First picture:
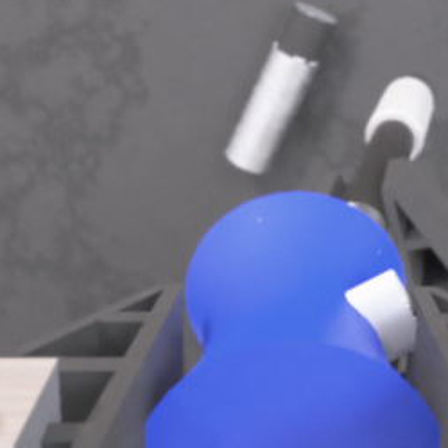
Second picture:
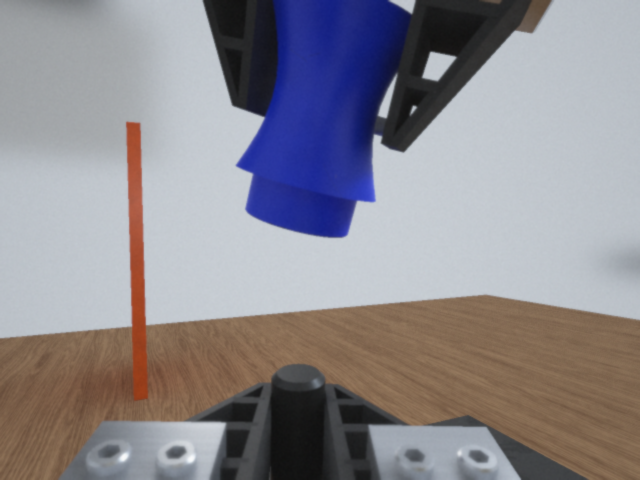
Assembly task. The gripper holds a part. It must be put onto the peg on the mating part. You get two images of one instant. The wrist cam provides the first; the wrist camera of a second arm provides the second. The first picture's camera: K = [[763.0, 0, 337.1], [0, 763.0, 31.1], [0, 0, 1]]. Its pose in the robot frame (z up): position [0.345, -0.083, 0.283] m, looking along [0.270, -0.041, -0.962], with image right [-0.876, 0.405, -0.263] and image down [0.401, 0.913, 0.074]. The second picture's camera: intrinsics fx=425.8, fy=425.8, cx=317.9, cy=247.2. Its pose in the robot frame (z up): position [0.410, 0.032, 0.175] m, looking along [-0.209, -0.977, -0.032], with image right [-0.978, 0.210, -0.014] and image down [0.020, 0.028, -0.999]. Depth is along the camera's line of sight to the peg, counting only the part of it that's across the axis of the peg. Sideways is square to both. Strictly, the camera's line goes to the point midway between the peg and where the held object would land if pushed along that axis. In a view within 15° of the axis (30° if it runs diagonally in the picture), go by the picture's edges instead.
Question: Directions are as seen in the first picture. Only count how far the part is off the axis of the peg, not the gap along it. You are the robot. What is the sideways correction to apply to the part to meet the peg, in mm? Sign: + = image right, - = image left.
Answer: +6.7 mm

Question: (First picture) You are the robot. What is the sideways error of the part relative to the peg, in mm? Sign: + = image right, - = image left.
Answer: -6.7 mm

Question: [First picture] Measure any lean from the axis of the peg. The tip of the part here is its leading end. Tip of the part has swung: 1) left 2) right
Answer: 1

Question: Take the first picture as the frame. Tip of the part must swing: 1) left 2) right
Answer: 2

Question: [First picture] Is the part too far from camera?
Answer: No

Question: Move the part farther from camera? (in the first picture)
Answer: Yes
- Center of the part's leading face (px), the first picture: [297, 263]
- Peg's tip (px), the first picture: [356, 232]
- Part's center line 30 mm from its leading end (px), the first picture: [294, 398]
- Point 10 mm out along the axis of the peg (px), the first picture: [346, 257]
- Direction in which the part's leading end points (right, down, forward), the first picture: [-0.04, -0.20, 0.98]
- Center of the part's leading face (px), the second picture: [296, 221]
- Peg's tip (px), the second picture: [298, 372]
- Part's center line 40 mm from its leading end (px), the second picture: [345, 26]
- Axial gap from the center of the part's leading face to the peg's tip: 30.1 mm
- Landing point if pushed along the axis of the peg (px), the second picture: [294, 354]
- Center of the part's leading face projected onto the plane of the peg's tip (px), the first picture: [337, 187]
